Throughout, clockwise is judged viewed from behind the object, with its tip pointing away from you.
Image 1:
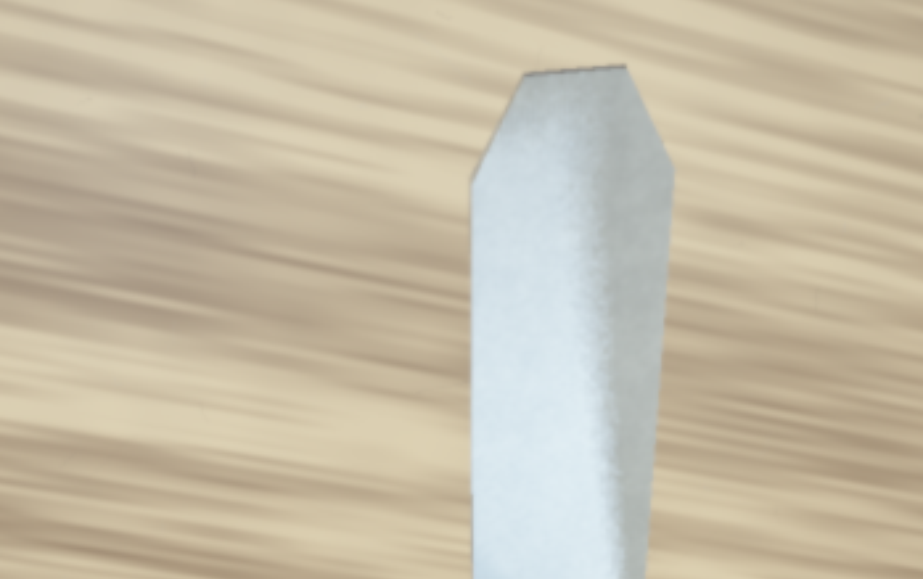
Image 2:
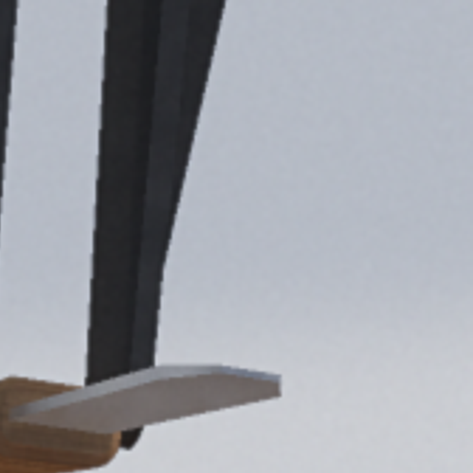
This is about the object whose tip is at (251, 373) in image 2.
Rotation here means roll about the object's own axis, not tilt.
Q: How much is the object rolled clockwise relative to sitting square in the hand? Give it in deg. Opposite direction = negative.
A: -4.1
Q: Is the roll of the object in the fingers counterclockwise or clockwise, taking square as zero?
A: Counterclockwise
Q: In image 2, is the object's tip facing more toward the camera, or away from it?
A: Toward
